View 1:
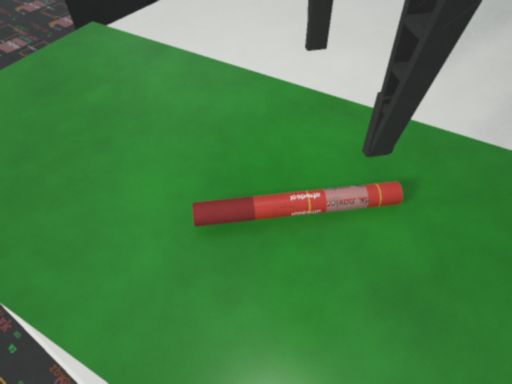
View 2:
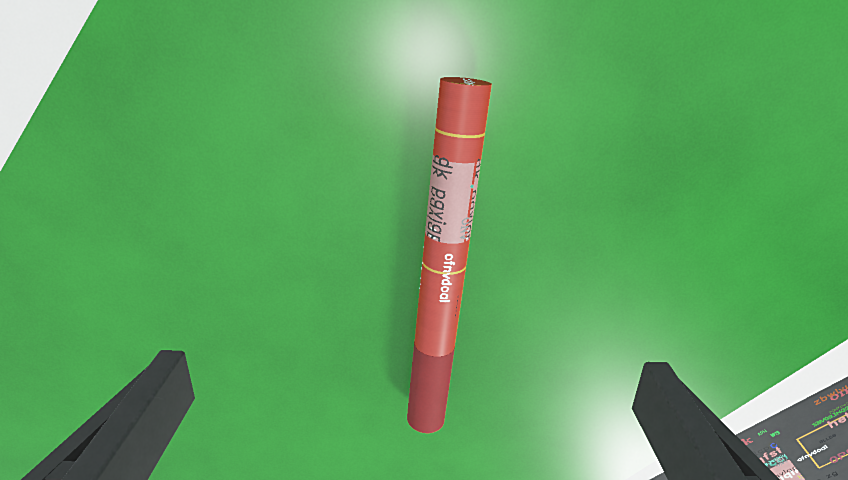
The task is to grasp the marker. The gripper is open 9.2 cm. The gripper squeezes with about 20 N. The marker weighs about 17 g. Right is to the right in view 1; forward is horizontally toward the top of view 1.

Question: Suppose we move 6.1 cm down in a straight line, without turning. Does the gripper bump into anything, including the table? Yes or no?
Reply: No
